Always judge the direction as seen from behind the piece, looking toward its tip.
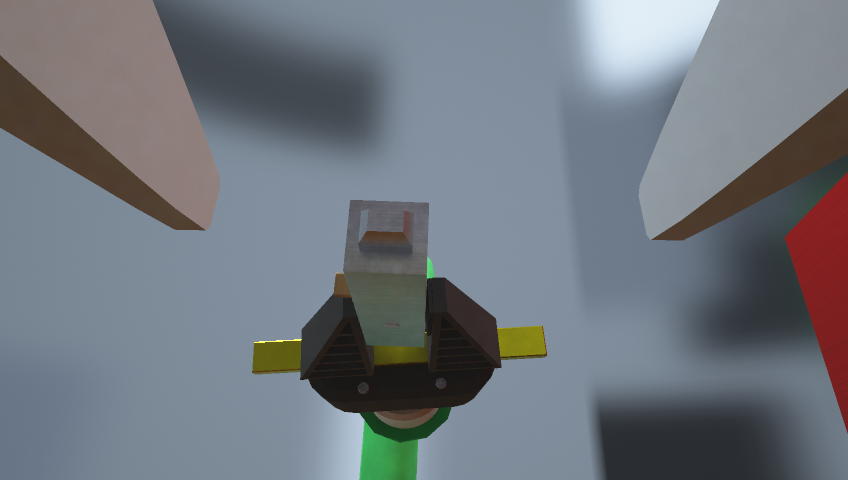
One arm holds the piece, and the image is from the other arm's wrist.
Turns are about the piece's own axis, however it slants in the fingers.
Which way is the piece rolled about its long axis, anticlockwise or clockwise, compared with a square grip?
anticlockwise
